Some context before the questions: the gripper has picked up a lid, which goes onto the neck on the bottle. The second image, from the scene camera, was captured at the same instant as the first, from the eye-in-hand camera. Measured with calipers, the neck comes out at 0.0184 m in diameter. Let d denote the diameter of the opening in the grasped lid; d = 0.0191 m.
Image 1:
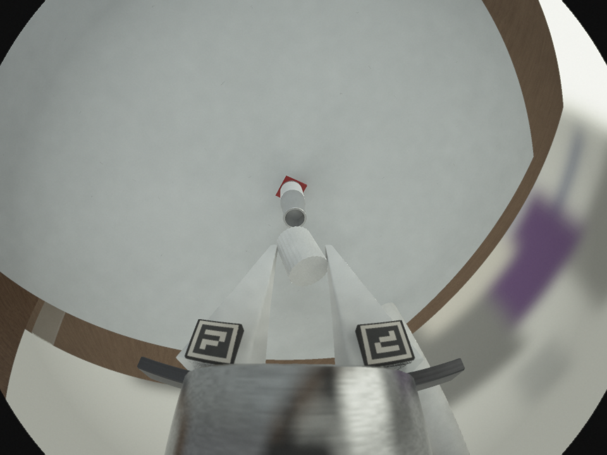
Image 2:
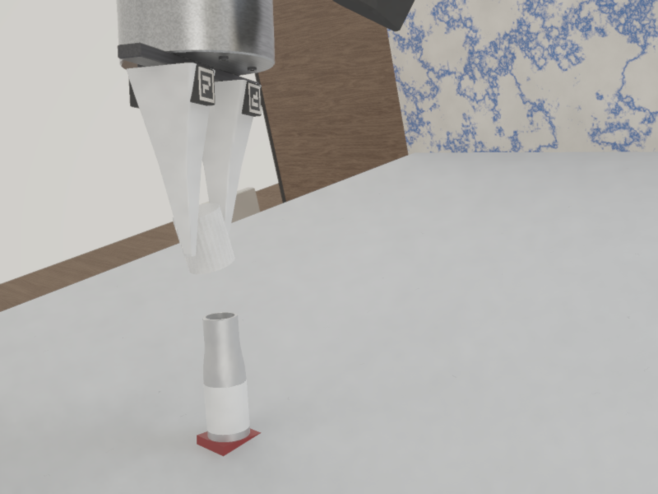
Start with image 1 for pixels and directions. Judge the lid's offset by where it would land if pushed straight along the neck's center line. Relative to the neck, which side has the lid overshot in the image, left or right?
Left

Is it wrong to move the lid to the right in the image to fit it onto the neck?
No
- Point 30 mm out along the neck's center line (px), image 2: (215, 258)
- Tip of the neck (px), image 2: (220, 316)
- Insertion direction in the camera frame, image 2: [0.05, 0.99, 0.15]

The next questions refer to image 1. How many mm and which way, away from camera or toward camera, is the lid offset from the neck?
3 mm away from the camera.

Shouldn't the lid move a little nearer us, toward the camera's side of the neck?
Yes
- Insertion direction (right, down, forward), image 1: [-0.10, -0.49, 0.87]
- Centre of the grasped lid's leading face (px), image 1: (293, 241)

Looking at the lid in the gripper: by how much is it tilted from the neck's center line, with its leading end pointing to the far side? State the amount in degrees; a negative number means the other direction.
-7

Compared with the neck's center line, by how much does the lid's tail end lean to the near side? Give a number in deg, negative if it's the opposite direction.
-7
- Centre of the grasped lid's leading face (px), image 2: (211, 264)

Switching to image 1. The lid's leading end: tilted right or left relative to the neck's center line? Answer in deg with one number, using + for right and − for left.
-14

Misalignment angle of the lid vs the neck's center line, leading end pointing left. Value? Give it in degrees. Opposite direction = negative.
14
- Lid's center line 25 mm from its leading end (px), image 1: (306, 267)
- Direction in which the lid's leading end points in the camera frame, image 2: [0.23, 0.91, 0.34]
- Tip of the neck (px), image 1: (294, 218)
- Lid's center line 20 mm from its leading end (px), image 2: (201, 228)
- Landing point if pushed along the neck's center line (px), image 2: (215, 314)
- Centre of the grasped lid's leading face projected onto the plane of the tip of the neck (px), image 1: (291, 222)

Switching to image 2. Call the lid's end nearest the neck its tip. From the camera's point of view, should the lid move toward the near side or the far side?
Toward the near side.
